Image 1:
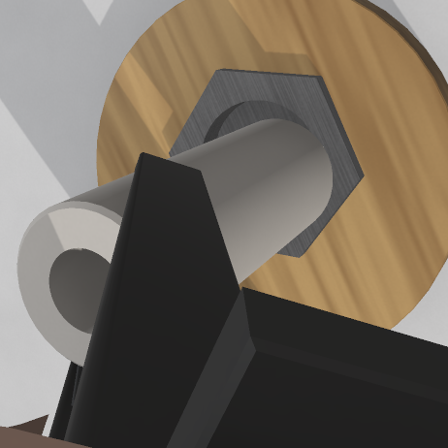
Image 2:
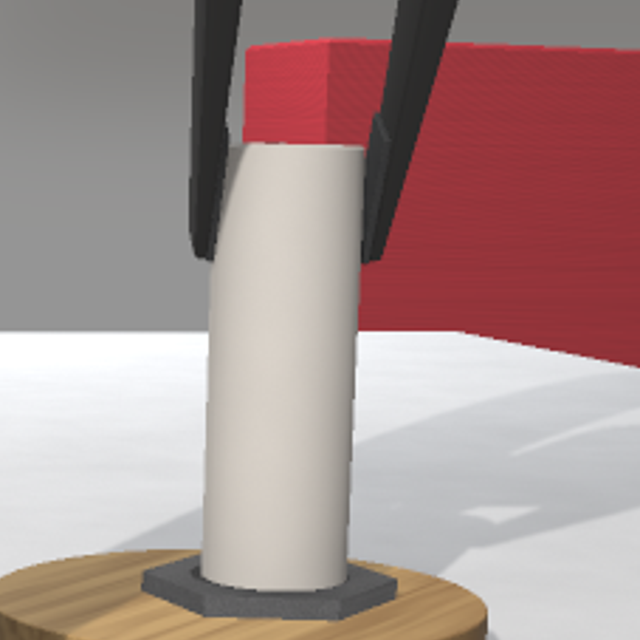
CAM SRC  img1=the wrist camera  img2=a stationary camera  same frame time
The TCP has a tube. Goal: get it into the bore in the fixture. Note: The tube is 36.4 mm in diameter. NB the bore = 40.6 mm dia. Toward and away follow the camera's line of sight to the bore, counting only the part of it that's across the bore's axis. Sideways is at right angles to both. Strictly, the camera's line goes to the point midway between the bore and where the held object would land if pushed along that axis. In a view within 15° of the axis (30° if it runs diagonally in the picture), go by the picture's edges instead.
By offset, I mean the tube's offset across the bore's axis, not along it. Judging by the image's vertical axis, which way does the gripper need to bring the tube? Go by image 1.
Up
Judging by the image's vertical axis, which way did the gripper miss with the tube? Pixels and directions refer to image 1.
Down
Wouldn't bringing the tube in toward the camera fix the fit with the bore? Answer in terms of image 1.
No
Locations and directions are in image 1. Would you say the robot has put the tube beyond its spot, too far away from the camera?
No
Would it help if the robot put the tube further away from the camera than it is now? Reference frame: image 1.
Yes
